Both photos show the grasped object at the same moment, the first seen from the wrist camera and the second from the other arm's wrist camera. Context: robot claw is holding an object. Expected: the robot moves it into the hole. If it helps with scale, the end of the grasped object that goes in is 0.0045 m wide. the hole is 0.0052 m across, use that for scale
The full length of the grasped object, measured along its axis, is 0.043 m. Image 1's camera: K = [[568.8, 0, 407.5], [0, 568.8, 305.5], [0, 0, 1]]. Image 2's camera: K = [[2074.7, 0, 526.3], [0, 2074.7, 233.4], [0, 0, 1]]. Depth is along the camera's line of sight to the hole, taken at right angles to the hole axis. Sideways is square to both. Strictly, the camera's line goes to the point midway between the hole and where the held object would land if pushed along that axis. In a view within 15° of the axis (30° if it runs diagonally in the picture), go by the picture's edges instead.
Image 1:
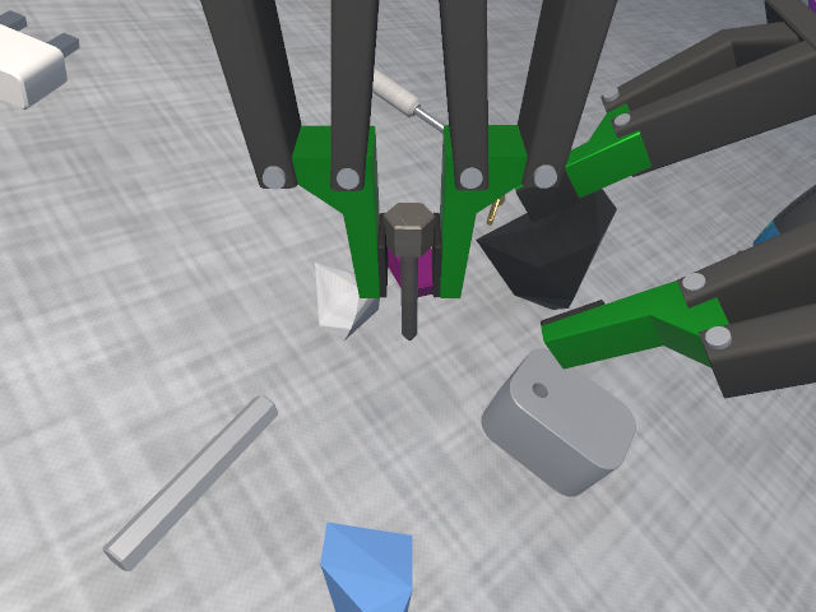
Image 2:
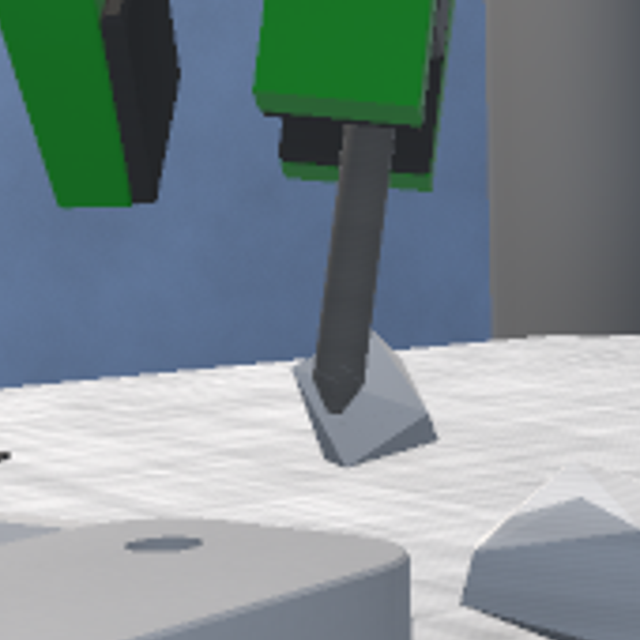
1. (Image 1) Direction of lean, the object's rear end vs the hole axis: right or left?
Left
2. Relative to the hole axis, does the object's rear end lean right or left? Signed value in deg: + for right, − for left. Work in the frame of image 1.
-19
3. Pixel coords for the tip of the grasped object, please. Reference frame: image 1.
(409, 339)
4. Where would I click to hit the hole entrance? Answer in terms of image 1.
(540, 390)
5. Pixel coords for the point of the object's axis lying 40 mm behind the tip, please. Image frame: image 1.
(409, 225)
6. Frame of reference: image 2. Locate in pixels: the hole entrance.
(164, 544)
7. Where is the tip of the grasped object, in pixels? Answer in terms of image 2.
(334, 412)
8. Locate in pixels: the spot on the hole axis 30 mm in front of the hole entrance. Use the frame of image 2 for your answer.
(151, 89)
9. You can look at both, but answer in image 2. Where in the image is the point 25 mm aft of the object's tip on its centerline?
(368, 138)
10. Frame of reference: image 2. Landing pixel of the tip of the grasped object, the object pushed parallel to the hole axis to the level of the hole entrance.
(335, 448)
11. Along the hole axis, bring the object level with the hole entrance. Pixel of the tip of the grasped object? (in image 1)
(406, 345)
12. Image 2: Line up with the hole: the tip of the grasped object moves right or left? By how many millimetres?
Left, 13 mm
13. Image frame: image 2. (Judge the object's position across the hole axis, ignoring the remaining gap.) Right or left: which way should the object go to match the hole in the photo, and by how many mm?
Left, 13 mm
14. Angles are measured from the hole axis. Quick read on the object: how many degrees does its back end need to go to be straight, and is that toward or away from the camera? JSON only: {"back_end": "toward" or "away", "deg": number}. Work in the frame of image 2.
{"back_end": "toward", "deg": 17}
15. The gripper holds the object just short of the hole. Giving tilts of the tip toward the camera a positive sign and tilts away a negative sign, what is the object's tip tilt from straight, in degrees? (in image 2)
+17°
